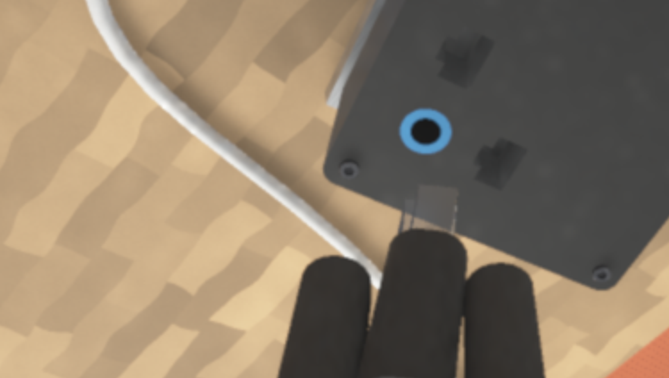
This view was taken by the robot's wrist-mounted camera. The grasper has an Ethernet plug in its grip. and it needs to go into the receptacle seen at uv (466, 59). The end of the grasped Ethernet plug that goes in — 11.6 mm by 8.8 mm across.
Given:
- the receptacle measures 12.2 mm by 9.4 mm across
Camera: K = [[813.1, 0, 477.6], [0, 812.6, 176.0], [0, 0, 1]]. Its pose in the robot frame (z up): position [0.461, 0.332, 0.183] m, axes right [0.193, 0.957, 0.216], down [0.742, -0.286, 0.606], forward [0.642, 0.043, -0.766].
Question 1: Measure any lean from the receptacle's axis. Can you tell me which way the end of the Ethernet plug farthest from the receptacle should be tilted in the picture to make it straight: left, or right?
Right

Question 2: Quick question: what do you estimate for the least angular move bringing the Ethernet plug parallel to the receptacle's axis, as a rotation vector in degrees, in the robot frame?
[-5, 1, 0]

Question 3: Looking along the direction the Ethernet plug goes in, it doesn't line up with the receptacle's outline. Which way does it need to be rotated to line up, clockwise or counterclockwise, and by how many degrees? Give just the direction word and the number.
clockwise 23

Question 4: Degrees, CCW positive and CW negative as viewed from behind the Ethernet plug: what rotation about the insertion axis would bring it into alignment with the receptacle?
-23°

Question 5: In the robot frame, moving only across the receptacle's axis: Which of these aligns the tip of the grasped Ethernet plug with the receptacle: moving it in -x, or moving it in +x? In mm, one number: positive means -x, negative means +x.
+10

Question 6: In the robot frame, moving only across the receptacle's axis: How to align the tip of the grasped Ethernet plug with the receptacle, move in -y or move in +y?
+y

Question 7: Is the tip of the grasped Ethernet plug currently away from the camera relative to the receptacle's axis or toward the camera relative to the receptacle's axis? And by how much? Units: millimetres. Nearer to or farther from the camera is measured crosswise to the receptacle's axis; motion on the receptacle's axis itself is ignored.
away, 12 mm

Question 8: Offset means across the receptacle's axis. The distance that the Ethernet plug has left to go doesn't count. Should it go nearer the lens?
Yes
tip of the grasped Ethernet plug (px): [436, 213]
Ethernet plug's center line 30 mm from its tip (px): [416, 335]
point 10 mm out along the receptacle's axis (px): [467, 80]
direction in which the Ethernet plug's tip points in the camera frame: [0.05, -0.54, 0.84]
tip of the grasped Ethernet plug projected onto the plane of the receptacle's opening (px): [439, 109]
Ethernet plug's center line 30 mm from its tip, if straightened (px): [433, 335]
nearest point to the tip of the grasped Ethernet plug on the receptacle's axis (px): [470, 155]
